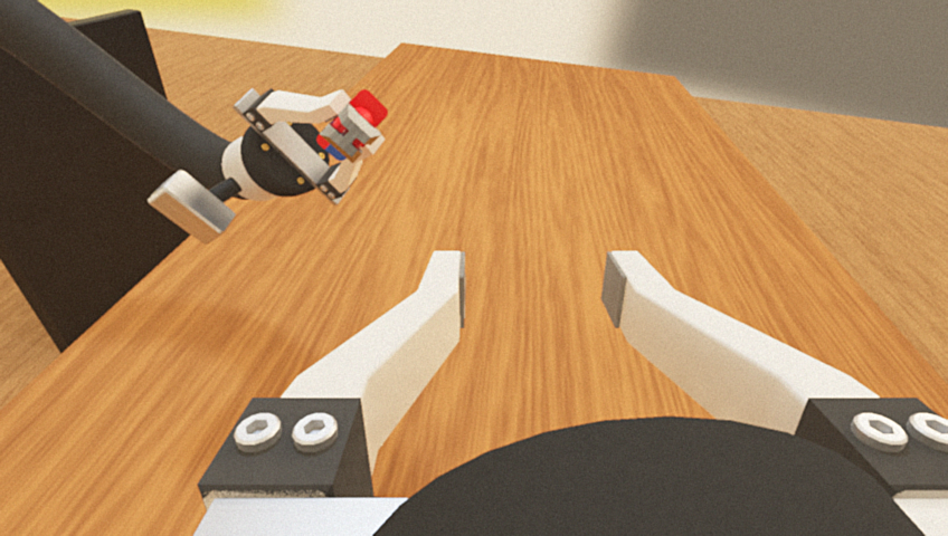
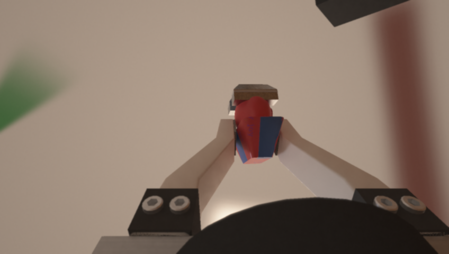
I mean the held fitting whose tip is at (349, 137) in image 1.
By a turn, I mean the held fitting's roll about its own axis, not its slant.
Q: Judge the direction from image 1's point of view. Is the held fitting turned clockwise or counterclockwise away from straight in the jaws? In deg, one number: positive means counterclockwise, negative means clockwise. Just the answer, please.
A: 7

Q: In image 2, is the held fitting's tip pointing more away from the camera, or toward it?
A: Away

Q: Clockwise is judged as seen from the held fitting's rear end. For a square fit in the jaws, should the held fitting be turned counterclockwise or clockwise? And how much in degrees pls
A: 7 deg counterclockwise

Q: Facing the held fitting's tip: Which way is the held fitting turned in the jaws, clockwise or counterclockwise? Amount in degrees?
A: 7 deg counterclockwise

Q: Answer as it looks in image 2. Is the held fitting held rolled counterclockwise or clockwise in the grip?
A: Clockwise
